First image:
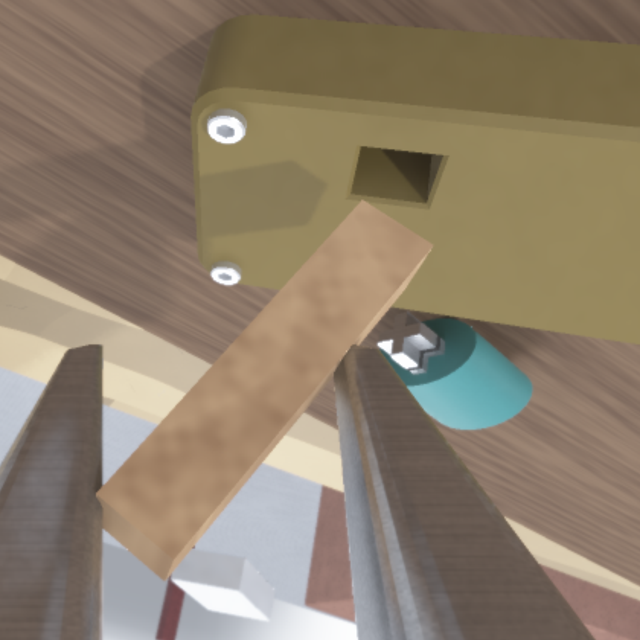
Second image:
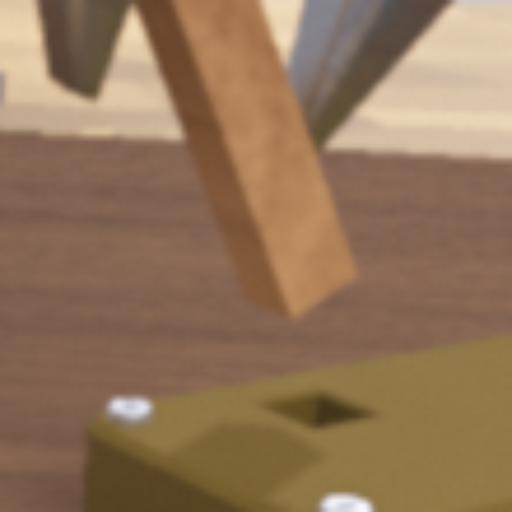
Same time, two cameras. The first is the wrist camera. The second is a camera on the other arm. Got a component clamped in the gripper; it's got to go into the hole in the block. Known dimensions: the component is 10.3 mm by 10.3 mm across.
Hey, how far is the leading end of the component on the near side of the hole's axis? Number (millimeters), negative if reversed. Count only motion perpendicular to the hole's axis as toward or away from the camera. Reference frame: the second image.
-2.7
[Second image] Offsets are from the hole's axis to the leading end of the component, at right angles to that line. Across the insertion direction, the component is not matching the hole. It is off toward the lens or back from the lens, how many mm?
Back from the lens, 2.7 mm.
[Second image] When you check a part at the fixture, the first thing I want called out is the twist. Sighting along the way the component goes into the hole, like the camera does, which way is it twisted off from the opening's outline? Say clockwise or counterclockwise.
clockwise
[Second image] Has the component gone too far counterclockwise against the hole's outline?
No
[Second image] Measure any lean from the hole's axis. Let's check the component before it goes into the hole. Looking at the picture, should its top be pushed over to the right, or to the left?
Right
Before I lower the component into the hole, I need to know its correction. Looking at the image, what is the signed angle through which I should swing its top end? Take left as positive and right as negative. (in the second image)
-23°
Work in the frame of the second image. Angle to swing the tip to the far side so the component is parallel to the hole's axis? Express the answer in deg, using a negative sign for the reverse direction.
-14
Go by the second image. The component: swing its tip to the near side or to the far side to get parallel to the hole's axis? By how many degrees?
near side, 14°
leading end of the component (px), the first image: x=384, y=246
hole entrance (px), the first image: x=394, y=178
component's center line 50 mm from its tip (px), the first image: x=134, y=535
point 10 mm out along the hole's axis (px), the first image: x=386, y=237
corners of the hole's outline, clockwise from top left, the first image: x=360, y=148, x=443, y=158, x=425, y=206, x=349, y=197
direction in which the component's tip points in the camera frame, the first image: [0.65, -0.66, 0.36]
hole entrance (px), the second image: x=316, y=408
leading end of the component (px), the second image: x=301, y=288
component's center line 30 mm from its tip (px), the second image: x=222, y=71
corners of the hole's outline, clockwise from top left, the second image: x=255, y=402, x=319, y=390, x=377, y=414, x=313, y=427
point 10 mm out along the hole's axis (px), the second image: x=324, y=331
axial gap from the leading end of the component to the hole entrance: 14.4 mm
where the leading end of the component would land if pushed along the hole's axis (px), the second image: x=290, y=399
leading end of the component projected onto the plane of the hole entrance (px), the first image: x=395, y=158
